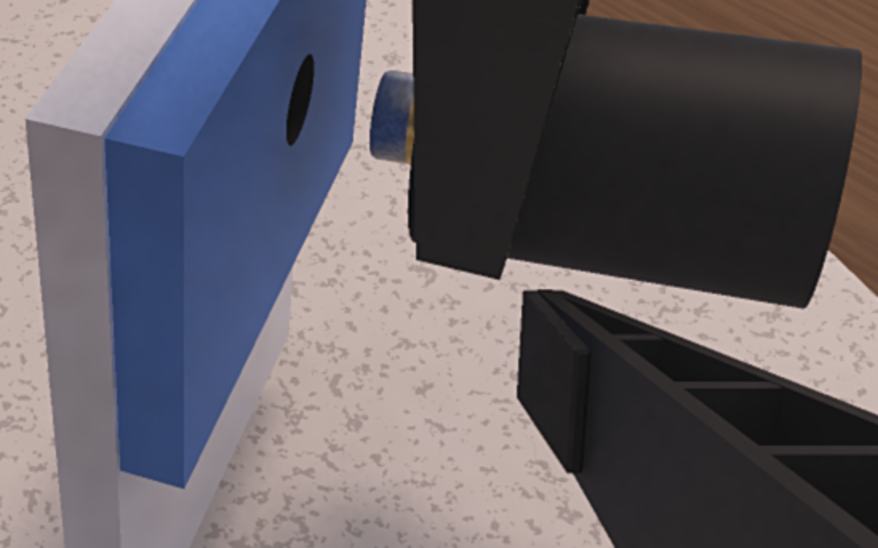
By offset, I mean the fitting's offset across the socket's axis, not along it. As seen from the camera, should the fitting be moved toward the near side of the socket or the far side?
near
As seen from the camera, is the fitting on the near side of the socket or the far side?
far
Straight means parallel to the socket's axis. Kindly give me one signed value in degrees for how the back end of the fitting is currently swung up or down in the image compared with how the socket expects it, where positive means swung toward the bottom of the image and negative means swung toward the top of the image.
-4°
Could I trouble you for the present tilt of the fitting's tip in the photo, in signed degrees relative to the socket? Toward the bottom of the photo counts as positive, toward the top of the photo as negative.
+4°
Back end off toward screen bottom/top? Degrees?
Toward screen top, 4°
